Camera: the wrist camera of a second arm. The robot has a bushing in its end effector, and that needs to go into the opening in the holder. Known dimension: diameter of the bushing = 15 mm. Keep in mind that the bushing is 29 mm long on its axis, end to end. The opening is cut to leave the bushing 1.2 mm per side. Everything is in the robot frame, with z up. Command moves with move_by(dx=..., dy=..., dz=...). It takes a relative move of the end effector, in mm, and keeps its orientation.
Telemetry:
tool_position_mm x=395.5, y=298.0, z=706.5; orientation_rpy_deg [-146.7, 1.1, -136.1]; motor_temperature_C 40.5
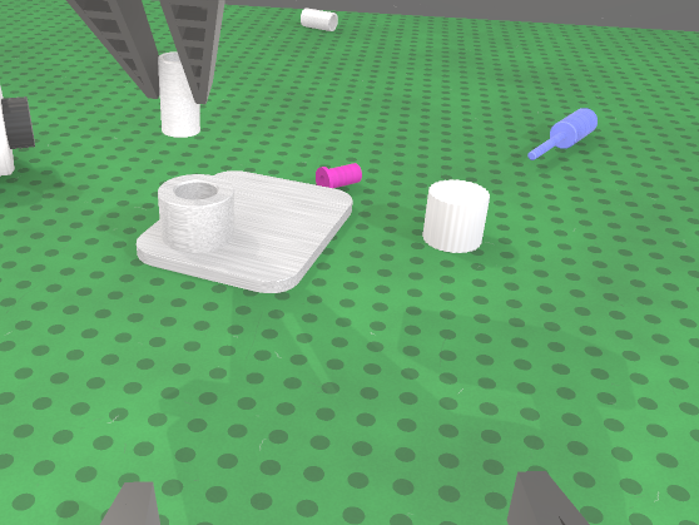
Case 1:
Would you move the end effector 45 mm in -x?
move_by(dx=-45.0, dy=0.0, dz=0.0)

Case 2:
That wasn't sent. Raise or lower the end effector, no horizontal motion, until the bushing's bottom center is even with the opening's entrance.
move_by(dx=0.0, dy=0.0, dz=-25.0)
